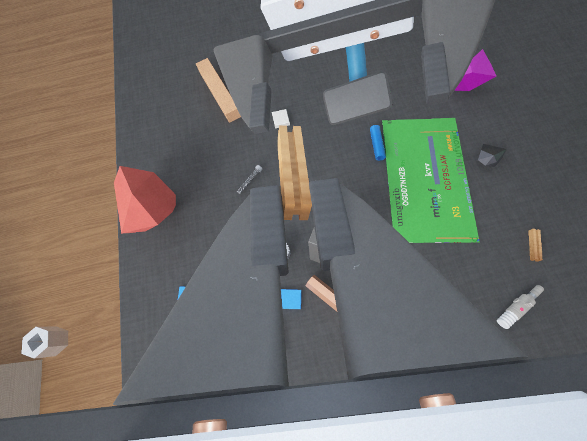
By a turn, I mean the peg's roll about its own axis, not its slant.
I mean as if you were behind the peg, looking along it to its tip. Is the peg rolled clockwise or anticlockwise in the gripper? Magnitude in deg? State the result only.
11° clockwise
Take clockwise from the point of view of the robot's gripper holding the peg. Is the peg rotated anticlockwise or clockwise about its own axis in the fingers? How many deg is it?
11° clockwise
